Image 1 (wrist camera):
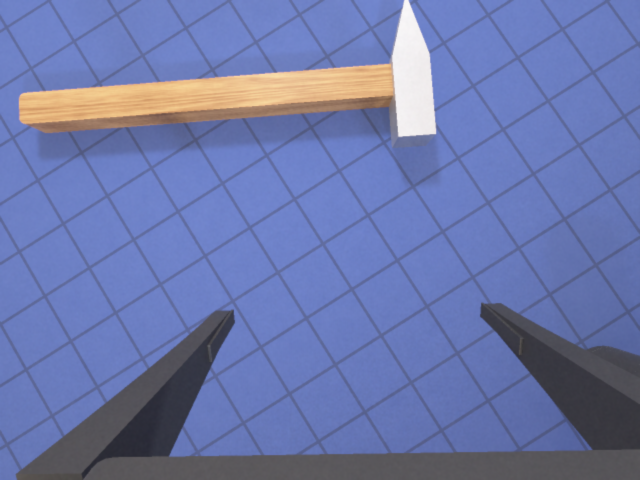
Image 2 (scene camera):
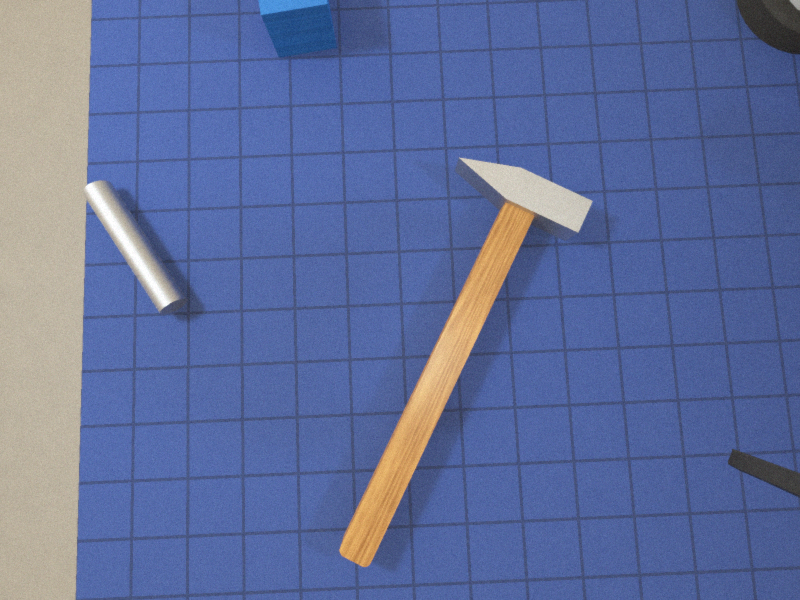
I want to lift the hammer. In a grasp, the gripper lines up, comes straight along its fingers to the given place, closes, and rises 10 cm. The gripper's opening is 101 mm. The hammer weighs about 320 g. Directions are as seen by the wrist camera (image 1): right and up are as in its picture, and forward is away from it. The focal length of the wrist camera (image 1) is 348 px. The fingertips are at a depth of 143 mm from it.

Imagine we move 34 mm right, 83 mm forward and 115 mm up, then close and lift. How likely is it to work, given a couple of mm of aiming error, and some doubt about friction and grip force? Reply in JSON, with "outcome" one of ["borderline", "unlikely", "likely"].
{"outcome": "likely"}

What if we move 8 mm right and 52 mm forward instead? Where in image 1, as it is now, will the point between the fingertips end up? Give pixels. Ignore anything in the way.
[359, 293]

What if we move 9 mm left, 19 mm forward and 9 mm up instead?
[332, 285]

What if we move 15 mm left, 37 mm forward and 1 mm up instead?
[320, 295]

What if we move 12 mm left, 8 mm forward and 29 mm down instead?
[327, 375]
